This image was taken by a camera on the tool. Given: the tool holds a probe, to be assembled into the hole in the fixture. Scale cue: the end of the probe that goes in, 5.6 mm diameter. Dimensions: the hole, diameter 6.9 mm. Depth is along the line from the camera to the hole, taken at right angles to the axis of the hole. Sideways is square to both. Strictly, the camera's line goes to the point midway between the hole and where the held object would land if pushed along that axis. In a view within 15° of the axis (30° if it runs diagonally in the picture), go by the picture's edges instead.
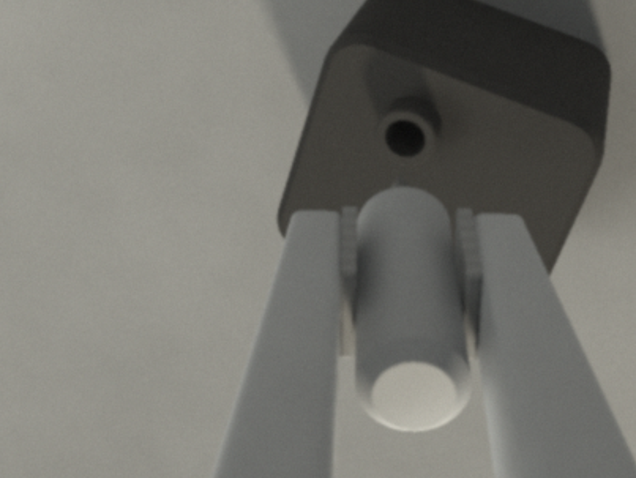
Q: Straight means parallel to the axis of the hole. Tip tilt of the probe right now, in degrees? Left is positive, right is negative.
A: +13°
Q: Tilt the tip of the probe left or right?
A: Right
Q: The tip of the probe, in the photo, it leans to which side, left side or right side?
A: left
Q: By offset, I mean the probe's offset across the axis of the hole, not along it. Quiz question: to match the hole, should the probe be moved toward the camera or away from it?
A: Toward it
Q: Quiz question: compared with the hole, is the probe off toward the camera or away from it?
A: Away from it
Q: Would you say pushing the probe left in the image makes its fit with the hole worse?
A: No
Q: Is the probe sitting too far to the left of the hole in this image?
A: No
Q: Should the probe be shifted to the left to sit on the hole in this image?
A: Yes
